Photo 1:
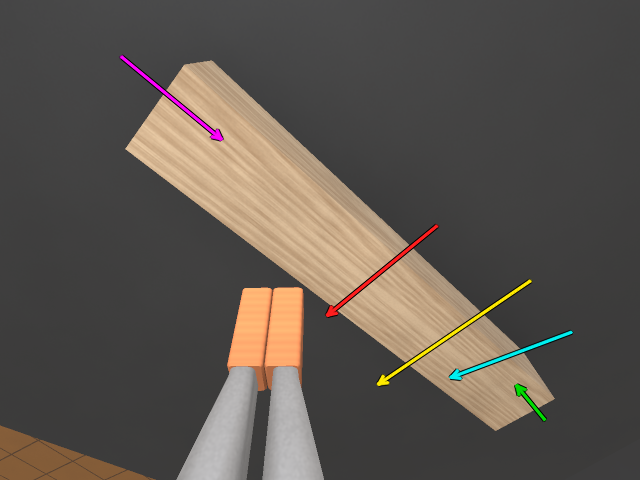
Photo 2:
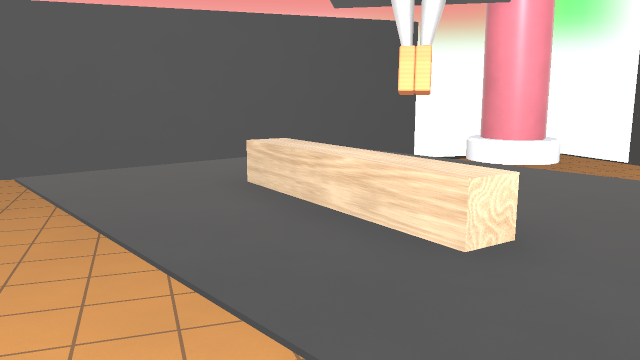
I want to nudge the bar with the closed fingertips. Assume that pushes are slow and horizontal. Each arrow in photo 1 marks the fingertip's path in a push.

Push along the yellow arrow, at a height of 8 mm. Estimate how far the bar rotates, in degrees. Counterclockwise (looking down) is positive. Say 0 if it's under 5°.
-36
